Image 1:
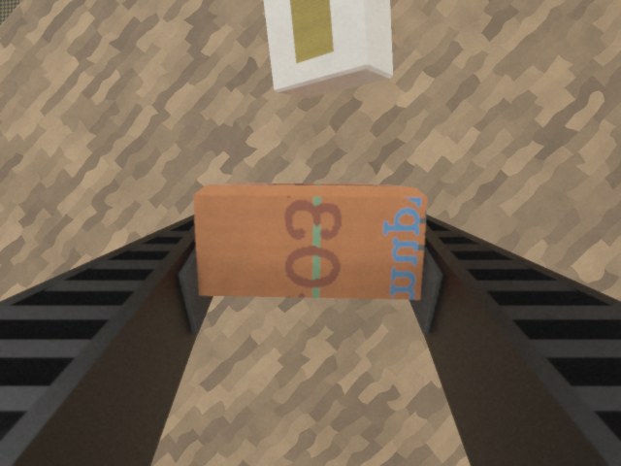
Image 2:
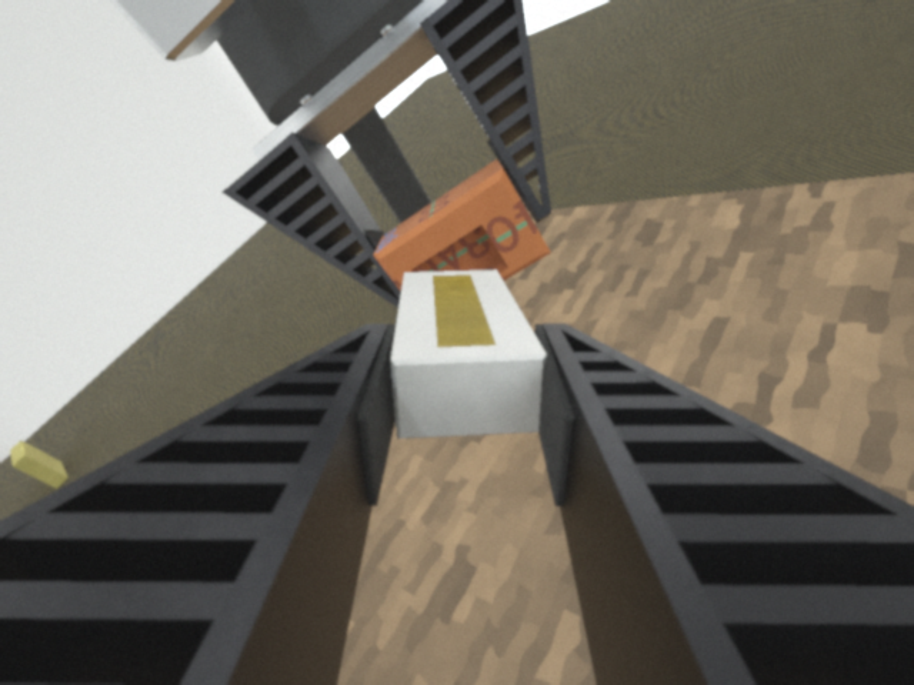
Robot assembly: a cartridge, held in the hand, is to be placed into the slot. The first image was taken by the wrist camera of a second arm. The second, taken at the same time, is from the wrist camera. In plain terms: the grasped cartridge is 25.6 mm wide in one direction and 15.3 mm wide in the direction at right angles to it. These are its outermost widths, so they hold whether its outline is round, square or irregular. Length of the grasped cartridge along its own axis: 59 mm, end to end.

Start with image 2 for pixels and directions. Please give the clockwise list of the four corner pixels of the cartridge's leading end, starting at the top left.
x=406, y=274, x=493, y=271, x=493, y=318, x=409, y=321
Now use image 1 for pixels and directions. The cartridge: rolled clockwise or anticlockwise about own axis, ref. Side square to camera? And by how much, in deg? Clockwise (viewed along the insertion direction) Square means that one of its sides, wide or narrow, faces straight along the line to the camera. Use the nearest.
29.1° clockwise
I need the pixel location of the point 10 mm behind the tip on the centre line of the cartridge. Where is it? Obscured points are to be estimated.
x=329, y=41
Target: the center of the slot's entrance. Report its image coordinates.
x=322, y=184
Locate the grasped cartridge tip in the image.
x=333, y=85
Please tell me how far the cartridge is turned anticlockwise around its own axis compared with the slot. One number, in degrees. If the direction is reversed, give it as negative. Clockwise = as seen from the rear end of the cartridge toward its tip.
-32.6
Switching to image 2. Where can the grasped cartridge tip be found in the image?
x=451, y=297
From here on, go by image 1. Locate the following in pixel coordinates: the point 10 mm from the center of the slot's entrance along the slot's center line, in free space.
x=323, y=146
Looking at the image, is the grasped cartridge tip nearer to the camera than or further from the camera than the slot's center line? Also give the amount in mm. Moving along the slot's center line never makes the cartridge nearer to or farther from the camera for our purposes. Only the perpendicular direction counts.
1.5 mm nearer
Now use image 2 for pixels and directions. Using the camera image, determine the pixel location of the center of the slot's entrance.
x=460, y=268
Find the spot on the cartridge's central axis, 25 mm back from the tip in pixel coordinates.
x=456, y=328
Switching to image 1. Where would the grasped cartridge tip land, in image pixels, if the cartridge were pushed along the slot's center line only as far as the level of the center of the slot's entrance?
x=331, y=184
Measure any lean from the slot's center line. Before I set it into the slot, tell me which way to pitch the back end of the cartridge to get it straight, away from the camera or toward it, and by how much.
Away from the camera by 2.8°
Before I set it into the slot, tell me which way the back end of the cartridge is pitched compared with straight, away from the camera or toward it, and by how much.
Toward the camera by 2.8°
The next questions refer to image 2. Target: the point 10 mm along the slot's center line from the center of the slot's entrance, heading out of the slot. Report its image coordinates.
x=460, y=279
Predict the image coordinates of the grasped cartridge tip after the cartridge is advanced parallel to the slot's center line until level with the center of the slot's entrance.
x=451, y=268
